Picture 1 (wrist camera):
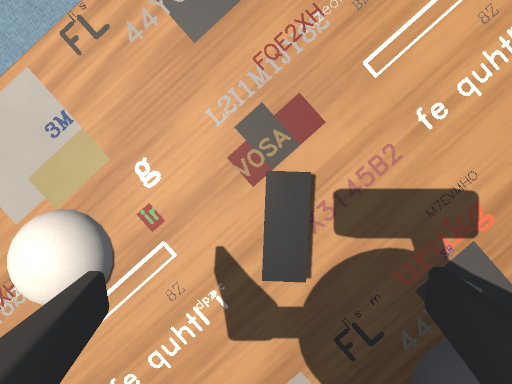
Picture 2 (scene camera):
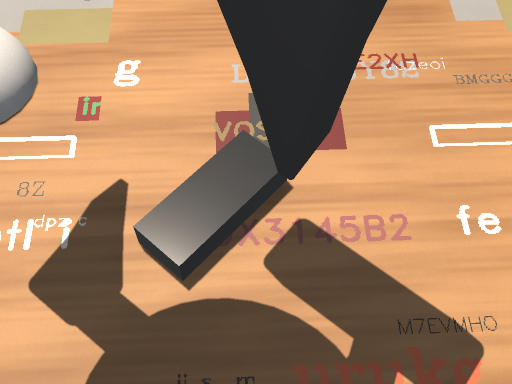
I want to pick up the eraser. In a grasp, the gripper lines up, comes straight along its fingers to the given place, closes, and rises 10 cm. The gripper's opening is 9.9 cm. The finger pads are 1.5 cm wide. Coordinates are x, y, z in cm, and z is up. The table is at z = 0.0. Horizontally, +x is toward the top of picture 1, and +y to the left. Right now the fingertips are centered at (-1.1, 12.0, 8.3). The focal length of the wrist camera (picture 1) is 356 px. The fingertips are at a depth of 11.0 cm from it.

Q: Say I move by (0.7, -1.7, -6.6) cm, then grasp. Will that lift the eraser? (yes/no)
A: no
